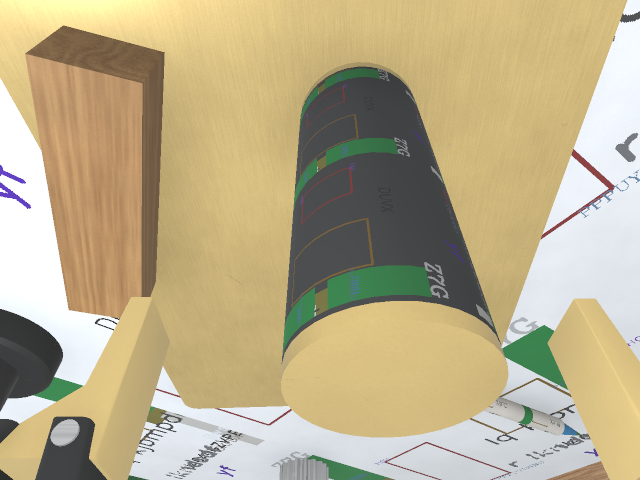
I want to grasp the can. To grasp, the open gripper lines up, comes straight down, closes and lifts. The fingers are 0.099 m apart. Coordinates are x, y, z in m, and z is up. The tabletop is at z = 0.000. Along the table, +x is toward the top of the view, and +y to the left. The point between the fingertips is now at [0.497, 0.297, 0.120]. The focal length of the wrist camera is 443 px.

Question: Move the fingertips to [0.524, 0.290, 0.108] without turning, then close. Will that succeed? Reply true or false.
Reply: false

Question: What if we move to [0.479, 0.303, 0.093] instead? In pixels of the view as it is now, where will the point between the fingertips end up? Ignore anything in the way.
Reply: [334, 285]

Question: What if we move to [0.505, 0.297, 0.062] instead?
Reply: [350, 164]

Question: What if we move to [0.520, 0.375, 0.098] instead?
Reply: [53, 193]

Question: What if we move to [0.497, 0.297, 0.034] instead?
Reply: [346, 143]

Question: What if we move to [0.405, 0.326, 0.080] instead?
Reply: [278, 373]

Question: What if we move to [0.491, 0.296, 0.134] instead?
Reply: [367, 382]

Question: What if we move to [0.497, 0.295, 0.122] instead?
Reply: [370, 327]
